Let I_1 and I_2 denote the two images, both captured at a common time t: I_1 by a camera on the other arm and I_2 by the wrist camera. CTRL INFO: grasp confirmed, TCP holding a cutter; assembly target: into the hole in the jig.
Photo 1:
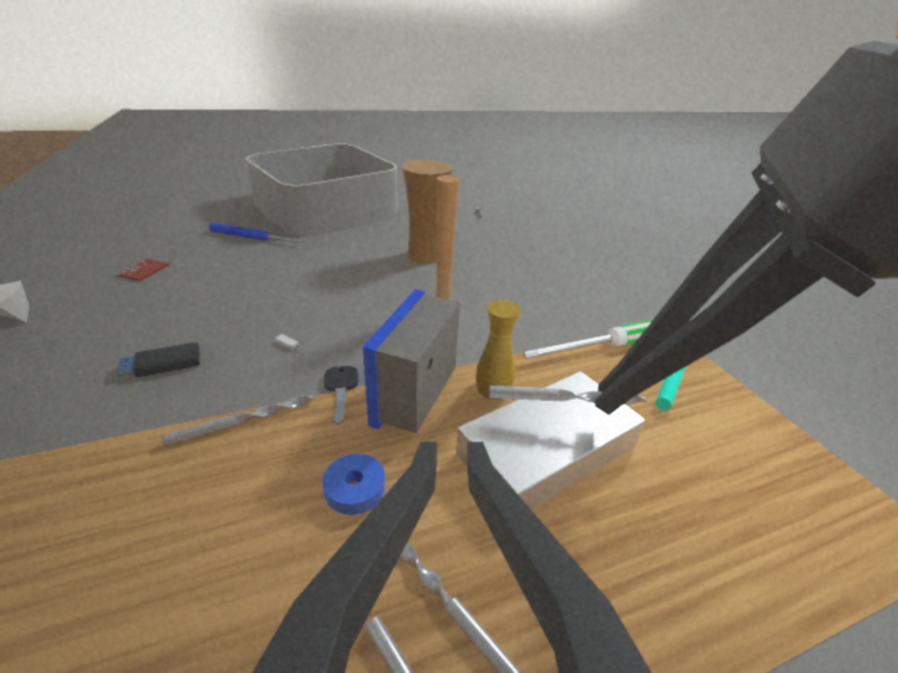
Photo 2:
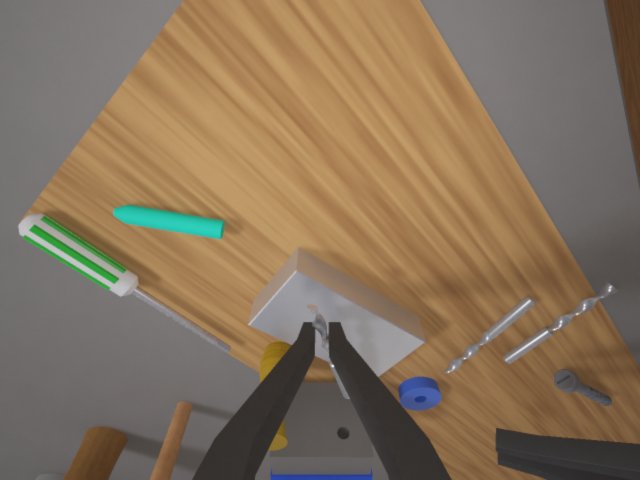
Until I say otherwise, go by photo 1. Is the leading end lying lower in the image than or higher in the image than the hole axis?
lower

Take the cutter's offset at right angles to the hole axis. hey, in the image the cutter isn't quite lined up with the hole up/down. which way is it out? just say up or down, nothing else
down

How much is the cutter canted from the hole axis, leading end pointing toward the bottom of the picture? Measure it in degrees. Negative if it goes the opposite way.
12.6

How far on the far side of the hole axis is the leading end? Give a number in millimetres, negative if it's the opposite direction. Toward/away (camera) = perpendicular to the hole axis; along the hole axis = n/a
1.9

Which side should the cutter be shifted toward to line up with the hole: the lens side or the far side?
the lens side

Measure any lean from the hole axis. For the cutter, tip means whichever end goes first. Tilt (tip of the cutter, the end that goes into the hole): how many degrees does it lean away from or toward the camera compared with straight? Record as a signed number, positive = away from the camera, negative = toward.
-9.1°
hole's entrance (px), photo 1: [430, 364]
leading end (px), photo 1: [488, 391]
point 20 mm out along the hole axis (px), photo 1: [465, 374]
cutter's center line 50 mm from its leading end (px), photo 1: [585, 396]
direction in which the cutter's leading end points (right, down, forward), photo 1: [-1.00, -0.04, 0.08]
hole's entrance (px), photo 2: [343, 433]
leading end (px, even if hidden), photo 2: [348, 394]
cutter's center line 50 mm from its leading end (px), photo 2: [327, 345]
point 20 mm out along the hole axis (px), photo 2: [344, 415]
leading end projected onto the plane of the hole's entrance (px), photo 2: [346, 424]
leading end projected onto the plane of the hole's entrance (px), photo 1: [428, 374]

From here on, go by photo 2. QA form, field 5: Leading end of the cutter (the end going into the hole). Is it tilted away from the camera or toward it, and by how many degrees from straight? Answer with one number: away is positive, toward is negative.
5.6°

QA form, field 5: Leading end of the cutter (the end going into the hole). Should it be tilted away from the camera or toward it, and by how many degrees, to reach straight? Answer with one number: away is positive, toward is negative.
-5.6°
